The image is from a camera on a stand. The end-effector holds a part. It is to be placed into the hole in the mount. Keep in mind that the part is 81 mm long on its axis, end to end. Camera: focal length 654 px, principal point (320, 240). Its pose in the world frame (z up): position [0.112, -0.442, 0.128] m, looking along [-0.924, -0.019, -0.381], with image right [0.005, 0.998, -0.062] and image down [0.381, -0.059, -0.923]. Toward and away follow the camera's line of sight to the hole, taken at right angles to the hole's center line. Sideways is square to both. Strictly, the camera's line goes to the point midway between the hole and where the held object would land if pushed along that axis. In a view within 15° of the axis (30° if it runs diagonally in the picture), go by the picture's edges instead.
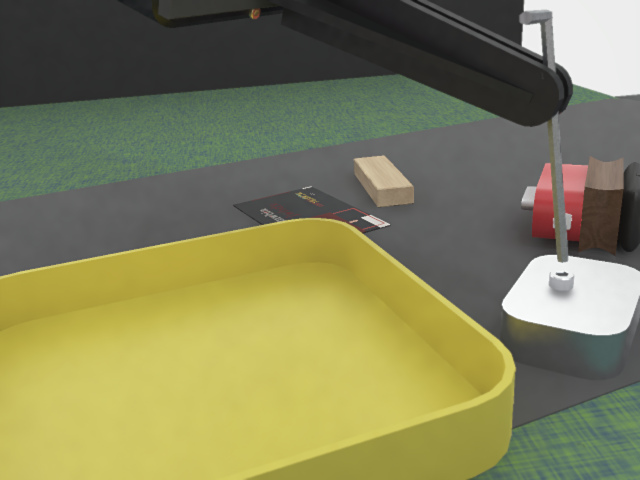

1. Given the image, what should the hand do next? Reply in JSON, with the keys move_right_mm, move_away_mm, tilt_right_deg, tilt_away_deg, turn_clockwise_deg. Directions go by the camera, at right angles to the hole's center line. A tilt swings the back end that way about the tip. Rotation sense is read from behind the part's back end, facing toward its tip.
{"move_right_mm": 0.0, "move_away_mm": 13.2, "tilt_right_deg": 8, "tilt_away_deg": -5, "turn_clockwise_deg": 3}

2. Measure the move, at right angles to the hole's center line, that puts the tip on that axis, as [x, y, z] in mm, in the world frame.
[-12.3, 4.8, 0.0]

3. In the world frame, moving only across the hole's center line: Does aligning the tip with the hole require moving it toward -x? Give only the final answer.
Yes

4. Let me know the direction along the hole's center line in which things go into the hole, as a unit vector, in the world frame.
[0.00, 0.00, -1.00]

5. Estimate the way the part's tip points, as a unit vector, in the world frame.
[0.13, 0.10, -0.99]

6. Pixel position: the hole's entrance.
(561, 273)

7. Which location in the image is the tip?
(563, 261)

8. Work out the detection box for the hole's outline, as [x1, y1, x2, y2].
[555, 271, 567, 276]

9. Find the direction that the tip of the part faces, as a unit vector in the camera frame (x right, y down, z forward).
[0.16, 0.95, 0.26]

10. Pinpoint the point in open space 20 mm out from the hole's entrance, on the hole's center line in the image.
(566, 222)

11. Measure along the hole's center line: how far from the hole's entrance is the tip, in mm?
10.9 mm

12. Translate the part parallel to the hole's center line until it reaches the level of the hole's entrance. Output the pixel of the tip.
(560, 290)

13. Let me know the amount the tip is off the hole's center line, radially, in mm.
13.2
